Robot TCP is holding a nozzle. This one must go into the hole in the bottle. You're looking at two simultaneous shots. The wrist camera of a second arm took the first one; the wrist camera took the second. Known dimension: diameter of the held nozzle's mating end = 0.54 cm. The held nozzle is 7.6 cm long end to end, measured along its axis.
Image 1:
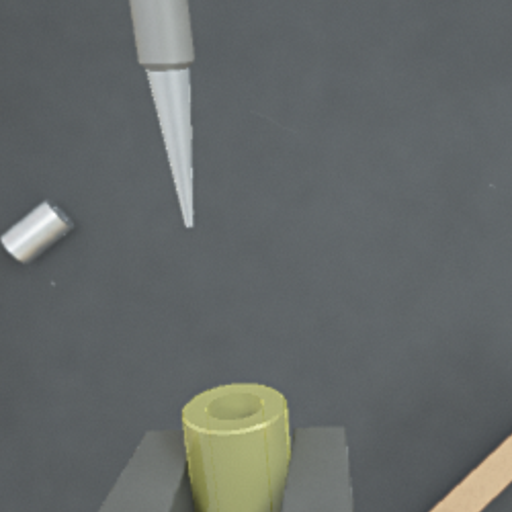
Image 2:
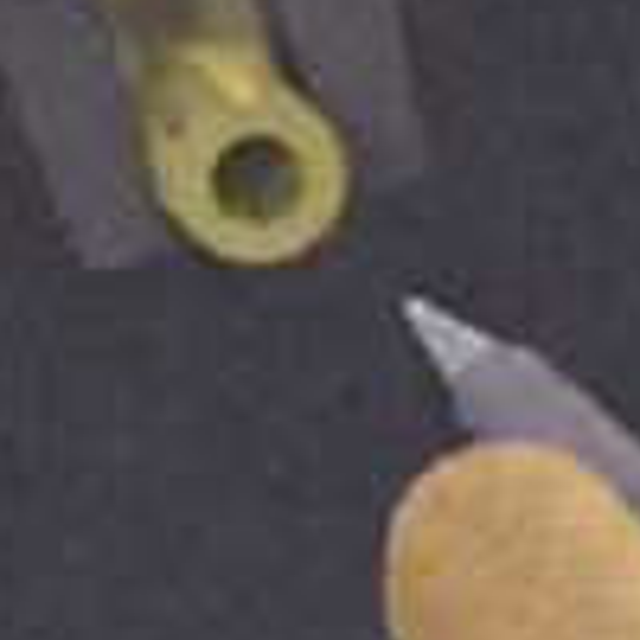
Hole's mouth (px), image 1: (234, 405)
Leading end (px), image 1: (189, 225)
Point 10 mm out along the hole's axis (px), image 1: (228, 343)
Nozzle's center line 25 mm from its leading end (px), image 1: (163, 37)
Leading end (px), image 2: (413, 307)
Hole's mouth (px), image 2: (258, 180)
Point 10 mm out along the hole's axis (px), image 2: (285, 209)
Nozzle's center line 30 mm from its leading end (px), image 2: (542, 429)
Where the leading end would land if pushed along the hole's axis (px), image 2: (331, 221)
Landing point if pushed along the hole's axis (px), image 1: (208, 389)

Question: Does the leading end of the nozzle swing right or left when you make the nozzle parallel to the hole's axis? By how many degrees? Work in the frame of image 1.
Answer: Left, 1°

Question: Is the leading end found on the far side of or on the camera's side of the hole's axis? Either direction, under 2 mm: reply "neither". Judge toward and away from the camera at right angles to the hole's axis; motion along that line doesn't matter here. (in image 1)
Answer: Far side

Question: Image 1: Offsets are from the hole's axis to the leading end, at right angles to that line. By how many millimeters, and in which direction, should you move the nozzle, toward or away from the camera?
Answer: 6.4 mm toward the camera
